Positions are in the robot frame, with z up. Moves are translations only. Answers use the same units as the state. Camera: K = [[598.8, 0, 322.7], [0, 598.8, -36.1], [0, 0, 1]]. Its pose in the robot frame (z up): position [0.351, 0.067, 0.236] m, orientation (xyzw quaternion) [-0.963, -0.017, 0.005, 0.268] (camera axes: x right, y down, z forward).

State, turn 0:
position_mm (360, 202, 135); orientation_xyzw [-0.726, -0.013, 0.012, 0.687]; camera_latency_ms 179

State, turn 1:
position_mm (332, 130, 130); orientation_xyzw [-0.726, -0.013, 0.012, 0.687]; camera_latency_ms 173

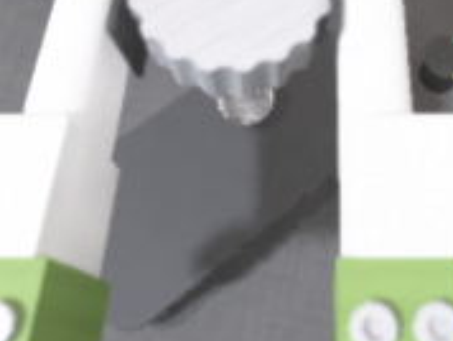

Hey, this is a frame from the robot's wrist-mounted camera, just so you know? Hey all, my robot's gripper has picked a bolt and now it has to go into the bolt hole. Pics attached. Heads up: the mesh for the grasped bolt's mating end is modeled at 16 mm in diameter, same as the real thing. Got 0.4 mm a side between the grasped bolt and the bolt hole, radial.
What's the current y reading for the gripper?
130 mm

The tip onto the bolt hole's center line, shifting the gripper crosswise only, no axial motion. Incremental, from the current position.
(3, 6, 0)
